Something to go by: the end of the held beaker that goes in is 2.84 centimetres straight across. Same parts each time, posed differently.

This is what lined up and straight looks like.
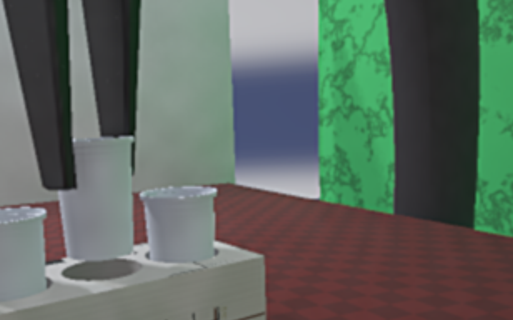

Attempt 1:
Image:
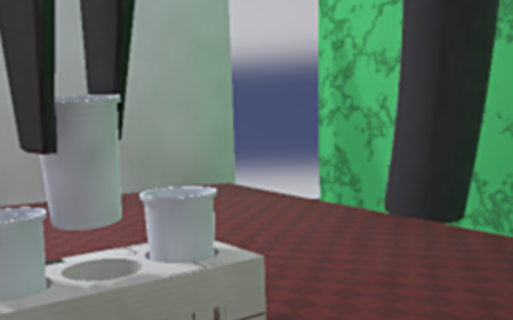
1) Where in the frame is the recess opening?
(102, 268)
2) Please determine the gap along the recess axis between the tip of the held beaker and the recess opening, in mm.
23.7 mm

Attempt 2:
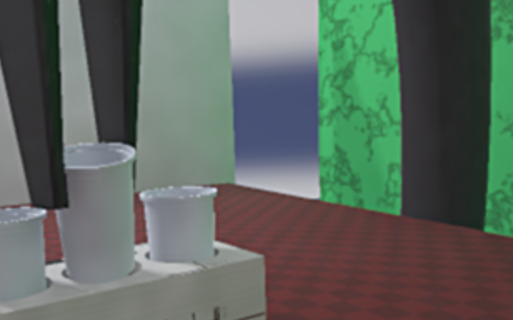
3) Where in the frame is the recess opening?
(102, 268)
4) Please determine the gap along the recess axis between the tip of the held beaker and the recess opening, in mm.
3.2 mm

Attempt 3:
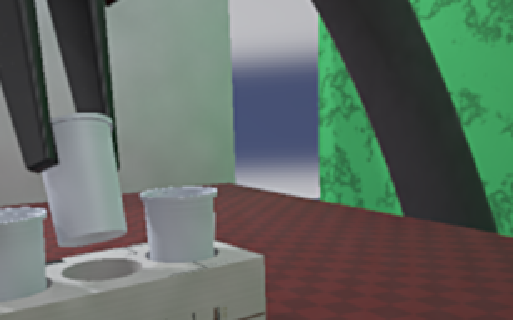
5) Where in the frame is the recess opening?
(102, 268)
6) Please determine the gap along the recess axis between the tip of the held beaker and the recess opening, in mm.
15.0 mm

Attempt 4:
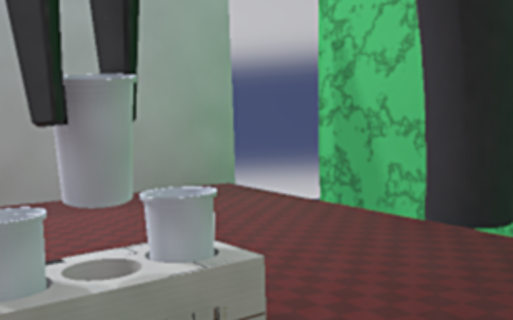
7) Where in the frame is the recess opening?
(102, 268)
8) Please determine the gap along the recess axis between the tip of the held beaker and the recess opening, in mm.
31.7 mm

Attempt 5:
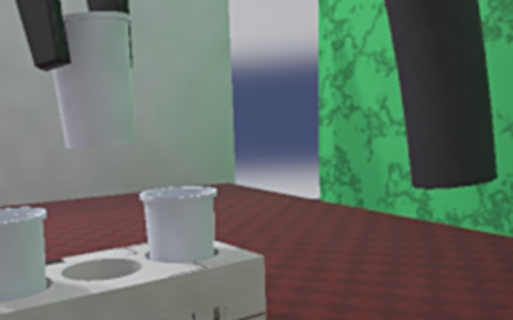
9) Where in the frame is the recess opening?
(102, 268)
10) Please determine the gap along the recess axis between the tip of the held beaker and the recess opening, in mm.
53.2 mm

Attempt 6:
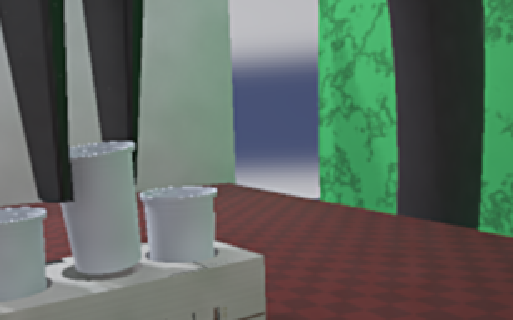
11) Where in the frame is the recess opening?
(102, 268)
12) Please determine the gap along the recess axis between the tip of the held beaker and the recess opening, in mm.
3.9 mm
